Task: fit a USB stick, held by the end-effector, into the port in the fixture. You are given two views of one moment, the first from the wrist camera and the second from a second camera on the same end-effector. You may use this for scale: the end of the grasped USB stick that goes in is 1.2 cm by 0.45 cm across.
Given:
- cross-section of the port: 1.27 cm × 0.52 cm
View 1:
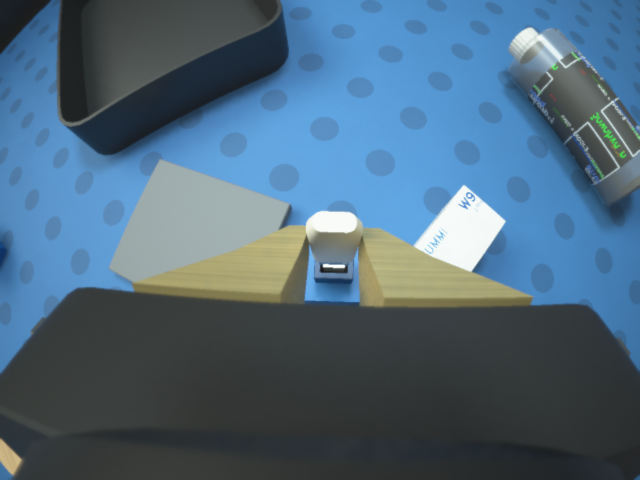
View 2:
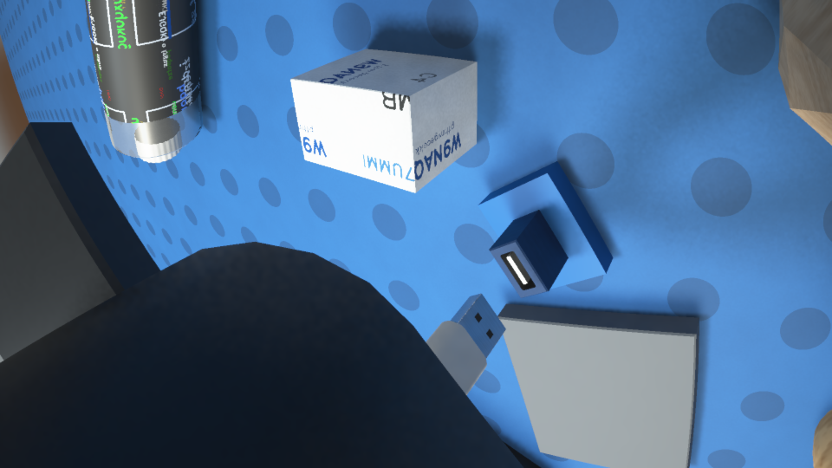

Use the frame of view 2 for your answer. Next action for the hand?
It's lined up and straight, so guide it straight in.
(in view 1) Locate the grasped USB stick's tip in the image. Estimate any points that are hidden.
(333, 259)
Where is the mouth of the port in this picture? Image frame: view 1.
(333, 267)
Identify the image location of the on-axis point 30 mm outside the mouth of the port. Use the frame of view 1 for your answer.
(334, 253)
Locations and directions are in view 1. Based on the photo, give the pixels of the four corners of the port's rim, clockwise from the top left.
(320, 261), (348, 262), (347, 273), (319, 272)
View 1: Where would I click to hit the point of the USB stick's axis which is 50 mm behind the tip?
(334, 223)
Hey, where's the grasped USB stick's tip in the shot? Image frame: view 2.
(488, 312)
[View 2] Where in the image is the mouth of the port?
(518, 271)
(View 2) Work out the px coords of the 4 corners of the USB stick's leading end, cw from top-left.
(469, 296), (482, 292), (506, 329), (494, 331)
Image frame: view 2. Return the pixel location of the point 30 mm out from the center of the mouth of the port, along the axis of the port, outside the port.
(465, 343)
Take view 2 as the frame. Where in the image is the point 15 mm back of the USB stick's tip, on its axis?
(458, 352)
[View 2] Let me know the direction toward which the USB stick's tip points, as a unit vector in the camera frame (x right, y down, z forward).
[0.55, -0.52, 0.65]
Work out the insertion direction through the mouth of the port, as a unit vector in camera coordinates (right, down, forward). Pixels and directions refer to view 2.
[0.55, -0.52, 0.65]
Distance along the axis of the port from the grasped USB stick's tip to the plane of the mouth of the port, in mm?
18 mm
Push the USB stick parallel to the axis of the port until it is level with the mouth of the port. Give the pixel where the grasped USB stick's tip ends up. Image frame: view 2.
(517, 271)
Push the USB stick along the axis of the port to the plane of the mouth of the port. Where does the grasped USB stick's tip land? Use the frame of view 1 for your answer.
(333, 266)
